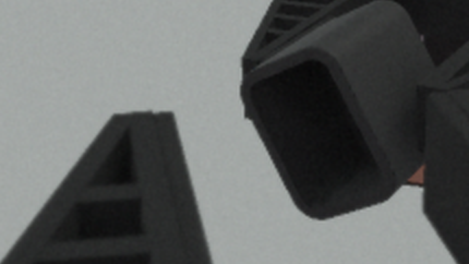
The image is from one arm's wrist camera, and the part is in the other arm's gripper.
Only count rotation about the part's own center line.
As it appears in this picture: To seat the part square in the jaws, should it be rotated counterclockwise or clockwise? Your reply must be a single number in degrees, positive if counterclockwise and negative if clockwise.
-28
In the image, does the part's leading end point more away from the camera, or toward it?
Toward
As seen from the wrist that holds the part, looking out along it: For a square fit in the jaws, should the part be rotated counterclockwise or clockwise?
Counterclockwise
